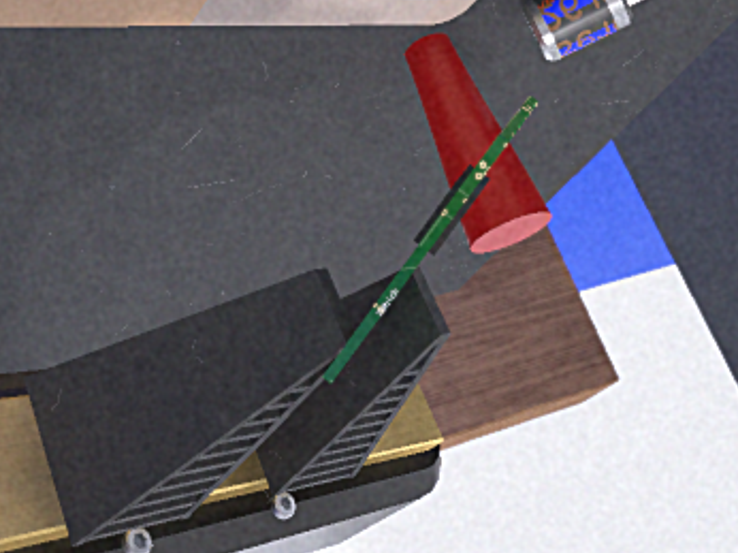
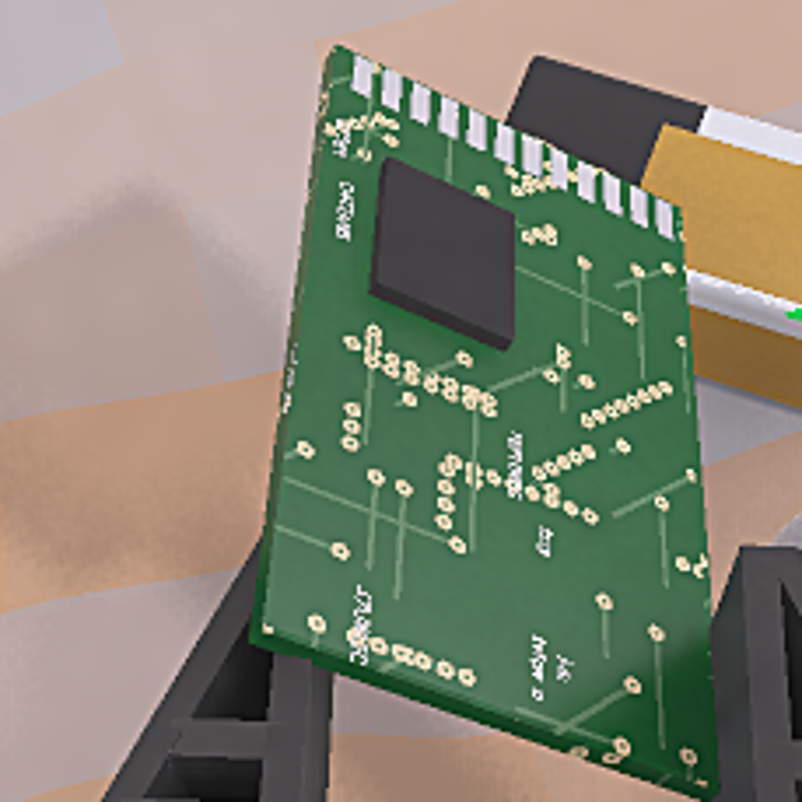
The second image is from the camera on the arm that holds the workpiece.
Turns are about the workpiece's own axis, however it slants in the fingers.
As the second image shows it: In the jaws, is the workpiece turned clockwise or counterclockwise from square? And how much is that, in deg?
clockwise, 28°

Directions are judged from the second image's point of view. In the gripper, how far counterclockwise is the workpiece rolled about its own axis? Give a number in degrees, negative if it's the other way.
-28

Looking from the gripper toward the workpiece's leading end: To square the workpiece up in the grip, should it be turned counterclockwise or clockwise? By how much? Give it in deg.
counterclockwise, 28°

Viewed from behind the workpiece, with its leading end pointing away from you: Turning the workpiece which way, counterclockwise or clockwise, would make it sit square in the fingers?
counterclockwise
